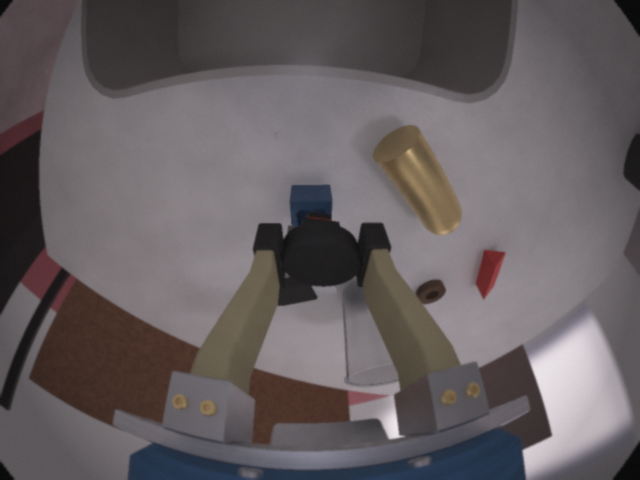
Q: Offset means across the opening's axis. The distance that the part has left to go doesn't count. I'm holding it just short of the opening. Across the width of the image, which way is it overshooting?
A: To the right.
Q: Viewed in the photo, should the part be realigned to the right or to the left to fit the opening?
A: Left
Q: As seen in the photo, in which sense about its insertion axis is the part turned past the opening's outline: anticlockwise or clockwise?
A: clockwise
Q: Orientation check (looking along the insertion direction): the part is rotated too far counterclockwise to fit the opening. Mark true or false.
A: False
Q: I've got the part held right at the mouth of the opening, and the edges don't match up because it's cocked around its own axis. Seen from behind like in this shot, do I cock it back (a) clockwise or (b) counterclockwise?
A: b
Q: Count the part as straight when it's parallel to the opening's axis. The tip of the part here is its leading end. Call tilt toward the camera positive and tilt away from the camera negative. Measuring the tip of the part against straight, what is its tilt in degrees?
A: -5.9°
